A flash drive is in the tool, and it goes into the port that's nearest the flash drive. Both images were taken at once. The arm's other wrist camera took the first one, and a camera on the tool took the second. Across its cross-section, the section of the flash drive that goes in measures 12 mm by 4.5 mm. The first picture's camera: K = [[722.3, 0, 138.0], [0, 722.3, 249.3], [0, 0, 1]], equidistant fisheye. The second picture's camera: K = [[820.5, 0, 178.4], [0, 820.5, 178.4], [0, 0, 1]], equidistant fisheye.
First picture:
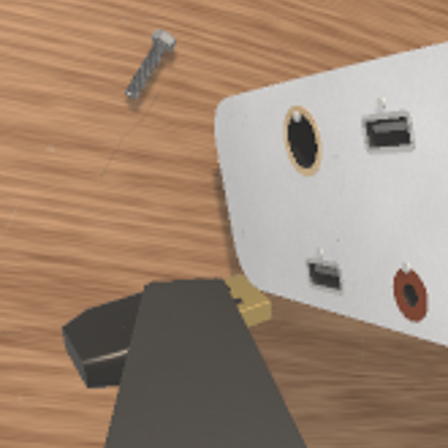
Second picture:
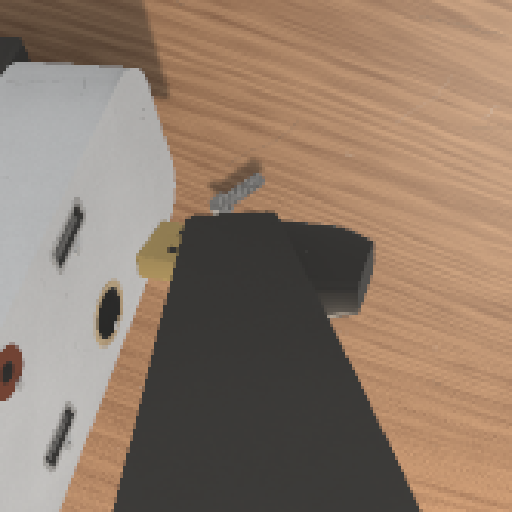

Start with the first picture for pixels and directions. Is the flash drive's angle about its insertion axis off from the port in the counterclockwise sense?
No.
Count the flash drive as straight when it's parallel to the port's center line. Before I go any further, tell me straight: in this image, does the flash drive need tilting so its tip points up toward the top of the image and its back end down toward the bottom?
No
